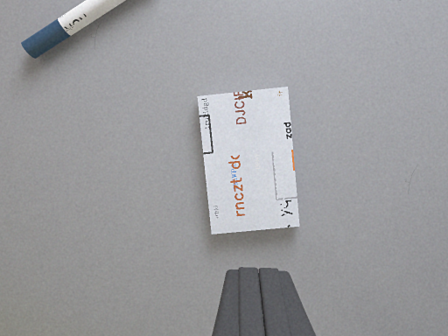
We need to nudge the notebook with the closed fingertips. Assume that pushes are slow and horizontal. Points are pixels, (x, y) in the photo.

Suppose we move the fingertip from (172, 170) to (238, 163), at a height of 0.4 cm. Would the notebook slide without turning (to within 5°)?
Yes.
